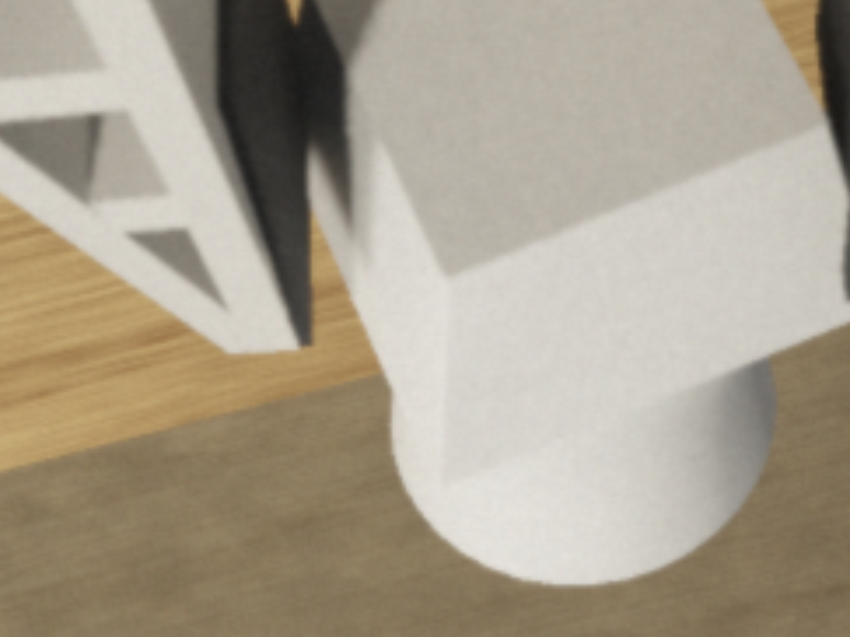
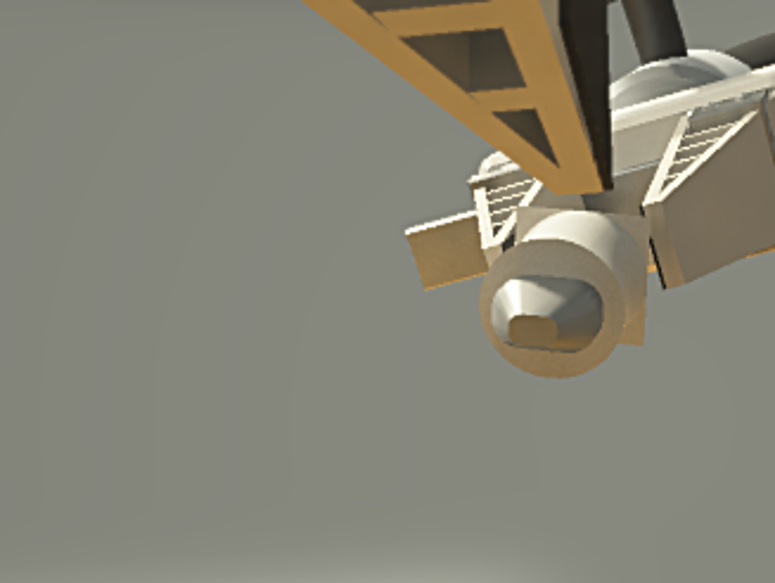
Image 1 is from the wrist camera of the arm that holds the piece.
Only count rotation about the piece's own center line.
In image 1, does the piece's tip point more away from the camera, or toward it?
Away
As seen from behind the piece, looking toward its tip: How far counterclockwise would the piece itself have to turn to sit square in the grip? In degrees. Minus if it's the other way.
-19.8
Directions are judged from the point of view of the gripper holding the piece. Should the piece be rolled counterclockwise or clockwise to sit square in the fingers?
Clockwise
